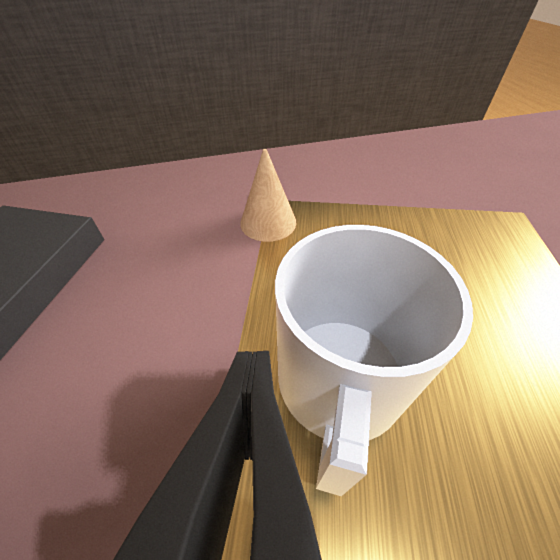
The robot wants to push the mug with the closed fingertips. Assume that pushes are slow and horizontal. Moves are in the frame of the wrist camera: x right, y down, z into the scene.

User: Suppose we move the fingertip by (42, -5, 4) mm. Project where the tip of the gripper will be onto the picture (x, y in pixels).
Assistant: (357, 363)

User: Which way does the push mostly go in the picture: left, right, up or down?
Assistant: right

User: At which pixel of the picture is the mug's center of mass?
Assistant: (349, 354)

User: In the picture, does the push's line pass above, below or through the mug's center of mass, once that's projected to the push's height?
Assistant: Below it

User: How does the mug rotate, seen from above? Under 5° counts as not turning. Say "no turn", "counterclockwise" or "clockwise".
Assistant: counterclockwise

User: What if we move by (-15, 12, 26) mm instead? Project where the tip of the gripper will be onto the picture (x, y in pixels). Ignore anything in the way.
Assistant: (228, 386)

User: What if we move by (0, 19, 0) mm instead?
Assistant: (254, 426)

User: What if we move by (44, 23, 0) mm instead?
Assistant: (366, 436)

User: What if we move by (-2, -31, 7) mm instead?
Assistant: (251, 298)

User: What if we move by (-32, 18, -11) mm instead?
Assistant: (161, 440)

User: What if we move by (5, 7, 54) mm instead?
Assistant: (270, 360)

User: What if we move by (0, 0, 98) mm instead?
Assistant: (265, 334)

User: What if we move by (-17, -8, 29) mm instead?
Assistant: (225, 343)
